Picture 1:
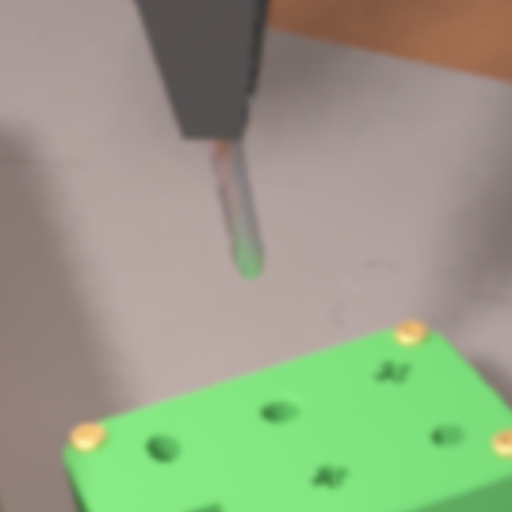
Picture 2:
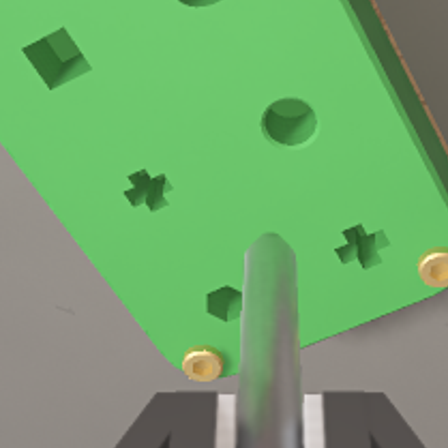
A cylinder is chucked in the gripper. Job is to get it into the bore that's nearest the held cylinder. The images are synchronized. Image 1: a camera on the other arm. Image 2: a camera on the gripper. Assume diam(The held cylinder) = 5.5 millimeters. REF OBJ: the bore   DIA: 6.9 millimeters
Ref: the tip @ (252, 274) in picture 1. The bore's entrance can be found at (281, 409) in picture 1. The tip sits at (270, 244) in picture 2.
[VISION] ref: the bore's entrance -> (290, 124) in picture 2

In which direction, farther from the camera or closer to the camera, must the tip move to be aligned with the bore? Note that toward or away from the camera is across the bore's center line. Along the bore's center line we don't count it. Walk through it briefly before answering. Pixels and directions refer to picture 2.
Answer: Picture 2: tip at (270, 244), bore at (290, 124)
Picture 1: tip at (252, 274), bore at (281, 409)
Let g be the gap along the axis, d the offset away from picture 2's camera, and s the offset to the right in picture 2
s ≈ -2.3 mm
In picture 2 it looks 12.8 mm out along the axis: 0.47 g + 0.89 d + 0.02 s = 12.8
In picture 1 it looks 23.0 mm out along the axis: 0.81 g - 0.11 d + 0.57 s = 23.0
Solving: g = 29.8 mm, d = -1.3 mm
=> Farther

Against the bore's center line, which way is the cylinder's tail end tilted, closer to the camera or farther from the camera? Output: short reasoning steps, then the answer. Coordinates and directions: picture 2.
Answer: Tip at (270, 244)
30 mm back along its center line: (270, 430)
If it were straight, that would be at (264, 446)
The difference has a component of 15.7 px closer to the camera
At about 8.71 px/mm, that's 15.7 / 8.71 = 1.8 mm
Its tail end leans asin(1.8 / 30) = 3° that way, so its tip points farther from the camera
=> Closer

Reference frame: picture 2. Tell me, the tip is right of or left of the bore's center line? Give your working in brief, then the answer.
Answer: Tip at (270, 244), bore at (290, 124)
Gap along the axis ≈ 29.8 mm
Pushed straight in, it lands at (273, 116)
Its miss has a component of 17.3 px left
Scale that way ≈ 7.63 px/mm
Offset = 17.3 / 7.63 = 2.3 mm
=> Left

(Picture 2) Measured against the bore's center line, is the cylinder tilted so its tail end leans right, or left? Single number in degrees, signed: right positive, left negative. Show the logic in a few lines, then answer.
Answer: Tip at (270, 244)
30 mm back along its center line: (270, 430)
If it were straight, that would be at (264, 446)
The difference has a component of 5.5 px right
At about 12.02 px/mm, that's 5.5 / 12.02 = 0.5 mm
Its tail end leans asin(0.5 / 30) = 1° that way, so its tip points left
=> 1
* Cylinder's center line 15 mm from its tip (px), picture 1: (235, 195)
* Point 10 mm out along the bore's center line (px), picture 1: (274, 363)
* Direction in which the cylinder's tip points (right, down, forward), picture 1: [0.15, 0.82, 0.55]
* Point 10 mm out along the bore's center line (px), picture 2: (290, 162)
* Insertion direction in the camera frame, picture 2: [0.02, -0.56, 0.83]
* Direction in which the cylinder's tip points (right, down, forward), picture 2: [0.00, -0.50, 0.86]
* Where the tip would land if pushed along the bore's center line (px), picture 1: (273, 417)

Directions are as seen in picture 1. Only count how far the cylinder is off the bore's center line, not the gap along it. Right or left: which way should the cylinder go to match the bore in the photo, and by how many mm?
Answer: Right, 1.5 mm

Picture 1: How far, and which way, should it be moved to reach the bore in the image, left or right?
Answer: 1.5 mm right

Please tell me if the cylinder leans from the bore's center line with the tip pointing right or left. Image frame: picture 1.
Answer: Right
